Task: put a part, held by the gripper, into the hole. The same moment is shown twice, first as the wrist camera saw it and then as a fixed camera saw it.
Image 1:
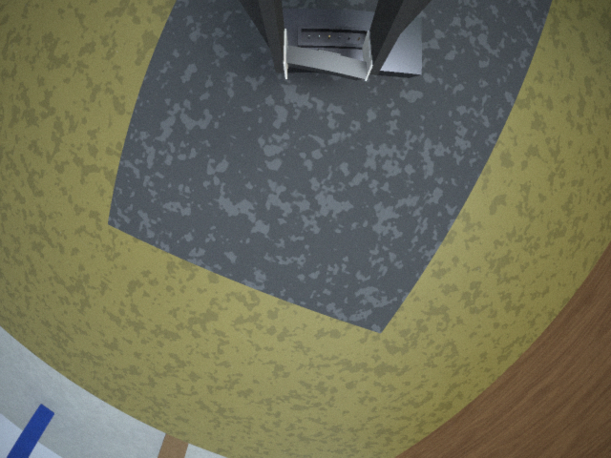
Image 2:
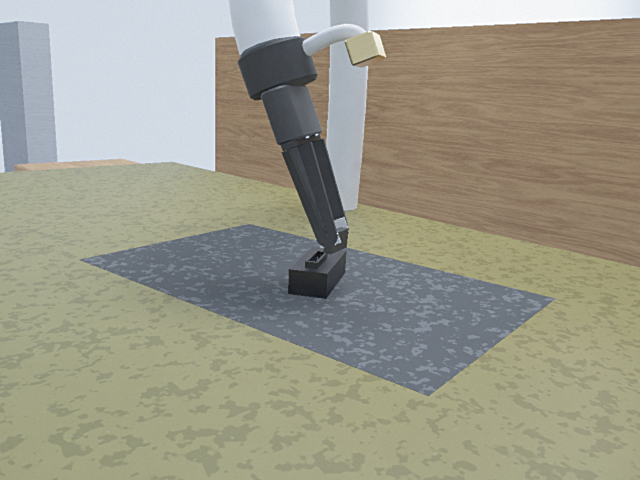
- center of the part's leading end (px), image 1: (323, 65)
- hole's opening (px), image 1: (334, 35)
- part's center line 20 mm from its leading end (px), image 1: (327, 61)
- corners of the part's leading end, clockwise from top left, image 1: (290, 52), (359, 66), (356, 80), (287, 66)
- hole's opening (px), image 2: (316, 256)
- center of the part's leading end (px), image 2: (335, 250)
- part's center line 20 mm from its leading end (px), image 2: (337, 230)
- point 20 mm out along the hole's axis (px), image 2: (317, 237)
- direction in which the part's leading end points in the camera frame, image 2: [-0.09, 0.97, 0.21]
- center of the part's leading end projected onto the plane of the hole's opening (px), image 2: (334, 260)
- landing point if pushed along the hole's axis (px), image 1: (322, 68)
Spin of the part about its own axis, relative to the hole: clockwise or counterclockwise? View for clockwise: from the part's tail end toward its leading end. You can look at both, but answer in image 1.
clockwise
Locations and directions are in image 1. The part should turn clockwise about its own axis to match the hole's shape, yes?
no
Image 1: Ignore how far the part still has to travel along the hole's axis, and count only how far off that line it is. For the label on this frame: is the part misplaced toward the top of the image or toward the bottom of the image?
Bottom
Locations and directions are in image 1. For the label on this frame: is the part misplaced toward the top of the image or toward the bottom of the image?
Bottom
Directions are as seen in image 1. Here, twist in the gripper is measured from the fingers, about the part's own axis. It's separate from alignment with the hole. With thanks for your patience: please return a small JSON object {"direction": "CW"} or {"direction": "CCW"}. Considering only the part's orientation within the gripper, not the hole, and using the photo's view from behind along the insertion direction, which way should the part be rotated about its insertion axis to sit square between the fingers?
{"direction": "CCW"}
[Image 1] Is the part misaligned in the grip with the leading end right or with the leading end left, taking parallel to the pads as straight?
left
